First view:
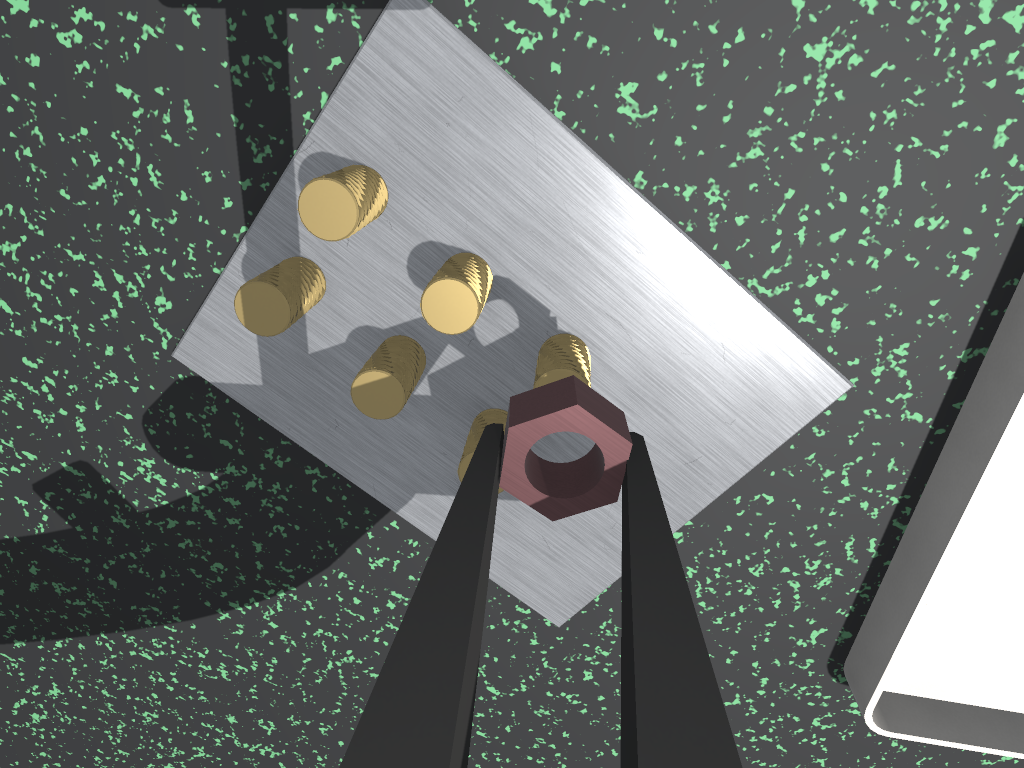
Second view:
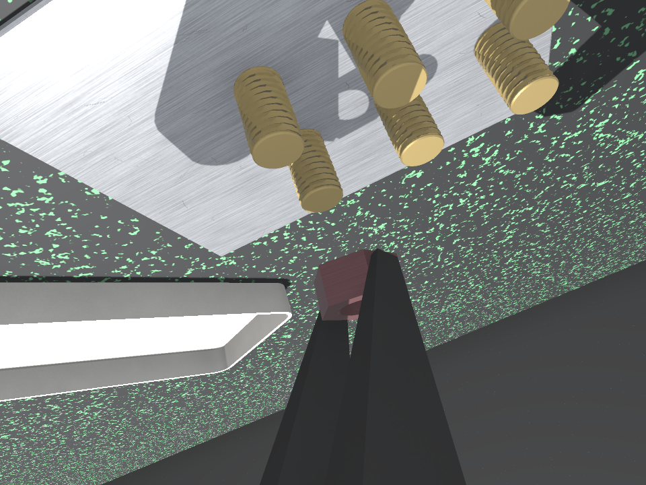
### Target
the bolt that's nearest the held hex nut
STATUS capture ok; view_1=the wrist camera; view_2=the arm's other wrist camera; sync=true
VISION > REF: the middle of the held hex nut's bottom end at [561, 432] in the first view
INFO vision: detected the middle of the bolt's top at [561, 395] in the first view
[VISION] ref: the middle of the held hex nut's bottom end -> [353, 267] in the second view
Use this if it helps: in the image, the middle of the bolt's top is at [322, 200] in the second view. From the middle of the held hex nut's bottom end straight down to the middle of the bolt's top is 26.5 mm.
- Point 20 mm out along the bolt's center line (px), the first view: [558, 432]
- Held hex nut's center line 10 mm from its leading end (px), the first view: [563, 456]
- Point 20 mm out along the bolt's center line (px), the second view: [339, 249]
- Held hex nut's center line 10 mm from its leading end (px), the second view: [361, 296]
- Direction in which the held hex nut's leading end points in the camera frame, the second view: [-0.22, -0.89, 0.41]
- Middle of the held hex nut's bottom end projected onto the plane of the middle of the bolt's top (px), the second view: [330, 202]
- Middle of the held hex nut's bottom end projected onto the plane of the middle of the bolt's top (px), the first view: [564, 383]
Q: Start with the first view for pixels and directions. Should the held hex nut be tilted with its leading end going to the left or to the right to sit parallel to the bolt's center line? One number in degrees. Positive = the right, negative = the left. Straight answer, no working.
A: 5
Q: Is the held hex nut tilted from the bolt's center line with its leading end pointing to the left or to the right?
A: Left
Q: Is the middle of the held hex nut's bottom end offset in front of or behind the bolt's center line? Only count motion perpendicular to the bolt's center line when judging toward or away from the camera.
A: In front
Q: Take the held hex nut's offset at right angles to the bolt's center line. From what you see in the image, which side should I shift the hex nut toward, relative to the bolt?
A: The left
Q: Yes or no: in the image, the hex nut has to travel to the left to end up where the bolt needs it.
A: Yes
